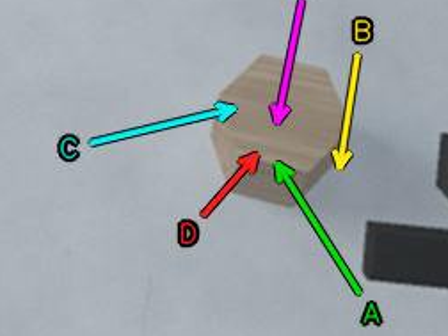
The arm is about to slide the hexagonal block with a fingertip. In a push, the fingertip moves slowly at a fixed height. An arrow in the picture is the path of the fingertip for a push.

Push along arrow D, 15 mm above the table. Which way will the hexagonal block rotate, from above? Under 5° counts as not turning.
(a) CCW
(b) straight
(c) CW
b
